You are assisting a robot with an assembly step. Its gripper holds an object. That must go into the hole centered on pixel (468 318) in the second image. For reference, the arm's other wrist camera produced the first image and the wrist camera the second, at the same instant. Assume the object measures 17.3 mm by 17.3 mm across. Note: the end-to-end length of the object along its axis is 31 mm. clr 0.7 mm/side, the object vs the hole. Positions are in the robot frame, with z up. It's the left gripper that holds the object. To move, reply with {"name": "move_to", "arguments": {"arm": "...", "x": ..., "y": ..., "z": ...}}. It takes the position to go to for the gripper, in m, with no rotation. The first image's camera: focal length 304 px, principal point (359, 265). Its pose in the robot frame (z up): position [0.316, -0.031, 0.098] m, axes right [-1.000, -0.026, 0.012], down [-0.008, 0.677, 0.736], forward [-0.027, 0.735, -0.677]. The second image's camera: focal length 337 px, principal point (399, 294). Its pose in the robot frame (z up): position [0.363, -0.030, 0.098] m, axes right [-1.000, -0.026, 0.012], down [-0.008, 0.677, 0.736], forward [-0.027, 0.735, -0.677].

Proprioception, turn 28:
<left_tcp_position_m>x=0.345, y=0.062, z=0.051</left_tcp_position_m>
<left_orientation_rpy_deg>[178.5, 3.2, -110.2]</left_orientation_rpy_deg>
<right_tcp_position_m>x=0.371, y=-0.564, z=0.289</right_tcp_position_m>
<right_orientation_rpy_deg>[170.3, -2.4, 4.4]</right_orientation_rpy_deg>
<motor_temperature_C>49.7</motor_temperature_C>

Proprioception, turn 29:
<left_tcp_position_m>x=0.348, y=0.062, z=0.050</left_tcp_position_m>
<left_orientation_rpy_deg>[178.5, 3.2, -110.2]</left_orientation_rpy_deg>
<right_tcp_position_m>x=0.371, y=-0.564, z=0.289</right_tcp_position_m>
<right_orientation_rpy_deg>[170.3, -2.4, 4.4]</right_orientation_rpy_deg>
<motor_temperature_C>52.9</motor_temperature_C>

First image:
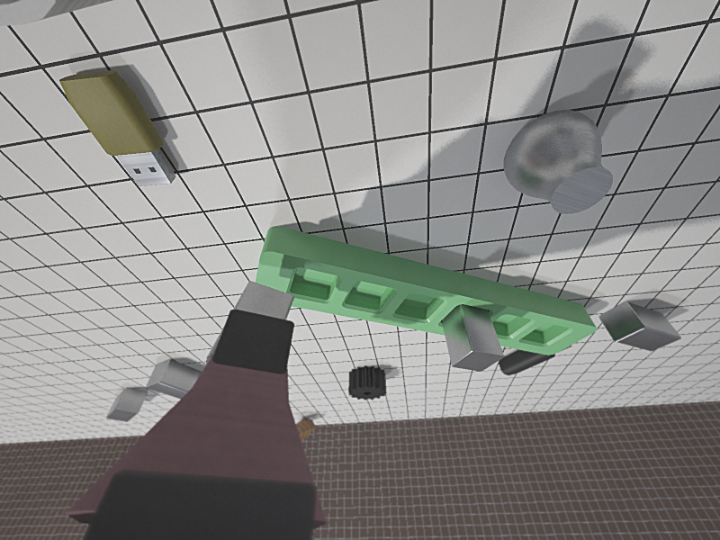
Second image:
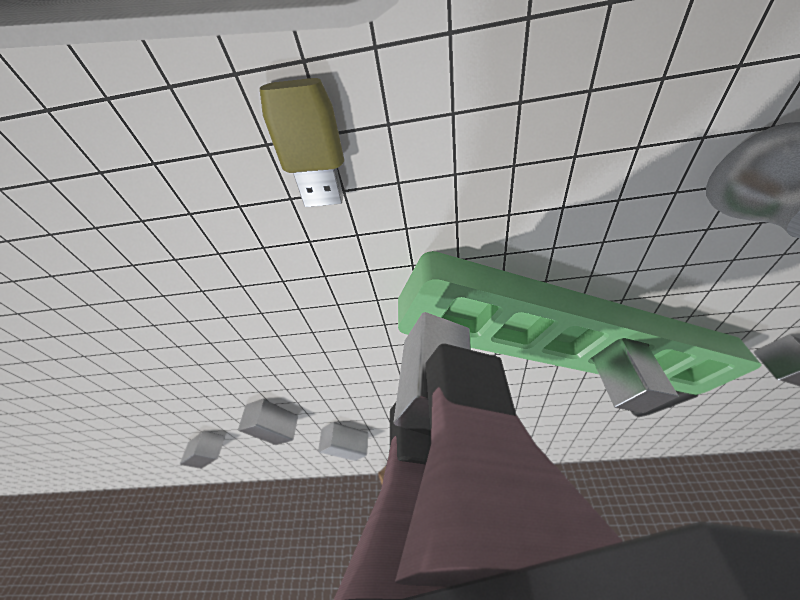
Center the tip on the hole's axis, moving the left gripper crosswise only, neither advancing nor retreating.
{"name": "move_to", "arguments": {"arm": "left", "x": 0.333, "y": 0.072, "z": 0.050}}
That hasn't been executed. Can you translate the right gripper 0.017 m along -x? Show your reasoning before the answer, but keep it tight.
Now at x=0.371, y=-0.564, z=0.289
Move by x=-0.017, y=0.000, z=0.000
x: 0.371 - 0.017 = 0.354
y: -0.564 + 0.000 = -0.564
z: 0.289 + 0.000 = 0.289
=> {"name": "move_to", "arguments": {"arm": "right", "x": 0.354, "y": -0.564, "z": 0.289}}
